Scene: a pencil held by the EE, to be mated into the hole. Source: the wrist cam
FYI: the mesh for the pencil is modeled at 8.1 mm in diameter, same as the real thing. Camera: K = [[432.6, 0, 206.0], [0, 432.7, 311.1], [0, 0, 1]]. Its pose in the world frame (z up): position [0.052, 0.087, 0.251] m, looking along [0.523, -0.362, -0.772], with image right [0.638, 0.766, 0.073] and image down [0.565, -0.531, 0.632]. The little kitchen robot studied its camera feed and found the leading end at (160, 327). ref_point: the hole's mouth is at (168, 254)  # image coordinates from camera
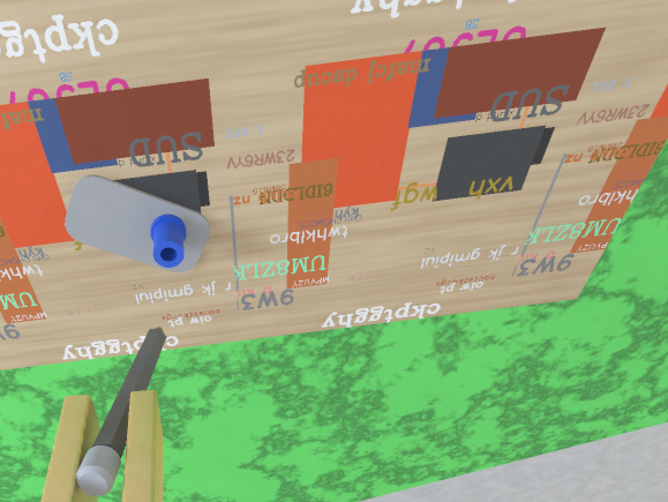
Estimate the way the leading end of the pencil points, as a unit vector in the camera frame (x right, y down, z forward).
[0.07, -0.35, 0.93]

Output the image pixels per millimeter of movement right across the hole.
1.9

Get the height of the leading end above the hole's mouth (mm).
70.1 mm

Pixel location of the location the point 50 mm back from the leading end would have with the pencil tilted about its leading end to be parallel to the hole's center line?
(158, 434)

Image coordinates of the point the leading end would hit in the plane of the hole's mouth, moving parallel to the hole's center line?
(161, 238)

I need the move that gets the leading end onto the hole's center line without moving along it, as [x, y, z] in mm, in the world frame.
[9.7, -4.1, 0.0]

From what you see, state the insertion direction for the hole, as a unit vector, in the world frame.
[0.00, 0.00, -1.00]

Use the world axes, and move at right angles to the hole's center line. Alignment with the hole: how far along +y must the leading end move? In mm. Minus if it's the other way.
-4.1

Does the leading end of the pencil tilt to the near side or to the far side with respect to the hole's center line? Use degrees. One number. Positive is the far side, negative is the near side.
18.4

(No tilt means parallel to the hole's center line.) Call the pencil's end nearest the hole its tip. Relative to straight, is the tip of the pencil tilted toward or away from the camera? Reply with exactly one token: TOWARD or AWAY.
AWAY

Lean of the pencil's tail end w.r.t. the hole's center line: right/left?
left

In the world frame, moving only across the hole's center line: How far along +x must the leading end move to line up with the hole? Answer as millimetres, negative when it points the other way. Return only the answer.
9.7

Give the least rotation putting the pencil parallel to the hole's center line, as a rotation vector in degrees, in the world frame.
[6, 19, 0]

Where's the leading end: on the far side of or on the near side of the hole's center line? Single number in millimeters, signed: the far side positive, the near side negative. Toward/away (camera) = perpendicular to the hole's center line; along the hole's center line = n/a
-9.9
